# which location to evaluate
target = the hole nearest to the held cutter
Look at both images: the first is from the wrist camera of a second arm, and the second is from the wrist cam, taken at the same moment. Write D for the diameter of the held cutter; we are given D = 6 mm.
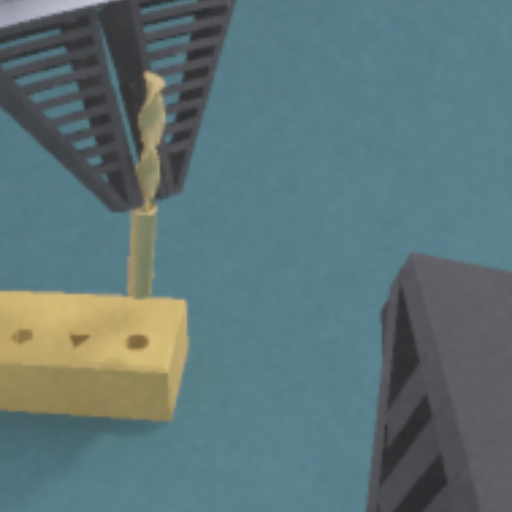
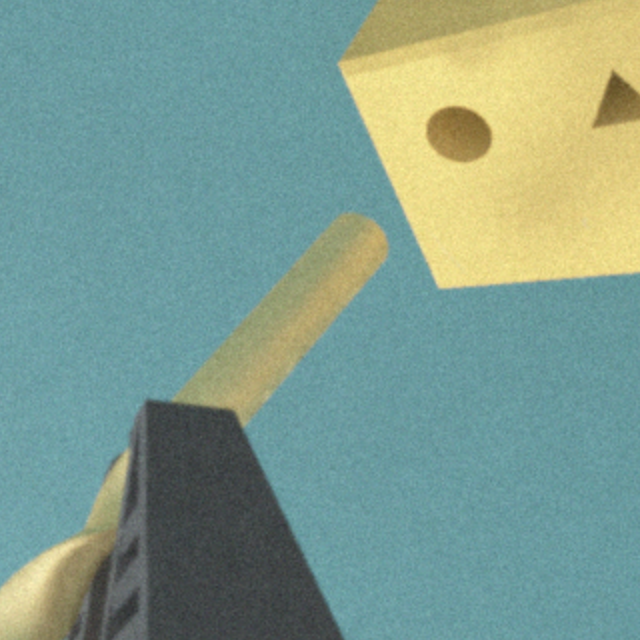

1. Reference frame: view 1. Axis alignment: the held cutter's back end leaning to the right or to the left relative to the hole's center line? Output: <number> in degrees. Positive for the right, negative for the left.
+6

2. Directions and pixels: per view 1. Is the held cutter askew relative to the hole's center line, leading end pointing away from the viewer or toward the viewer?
Away

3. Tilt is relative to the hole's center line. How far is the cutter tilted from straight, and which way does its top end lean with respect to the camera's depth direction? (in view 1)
8 degrees, top end toward the camera
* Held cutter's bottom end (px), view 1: (139, 293)
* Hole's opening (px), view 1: (136, 342)
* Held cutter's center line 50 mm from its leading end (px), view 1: (150, 131)
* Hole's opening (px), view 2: (458, 134)
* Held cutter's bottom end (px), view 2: (362, 236)
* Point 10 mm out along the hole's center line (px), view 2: (426, 197)
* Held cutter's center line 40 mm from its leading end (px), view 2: (99, 537)
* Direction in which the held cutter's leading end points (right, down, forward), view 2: [0.59, -0.66, 0.47]
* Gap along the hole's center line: 18.5 mm
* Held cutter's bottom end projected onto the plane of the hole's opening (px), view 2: (427, 117)
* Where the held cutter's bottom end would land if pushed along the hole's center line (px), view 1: (144, 349)
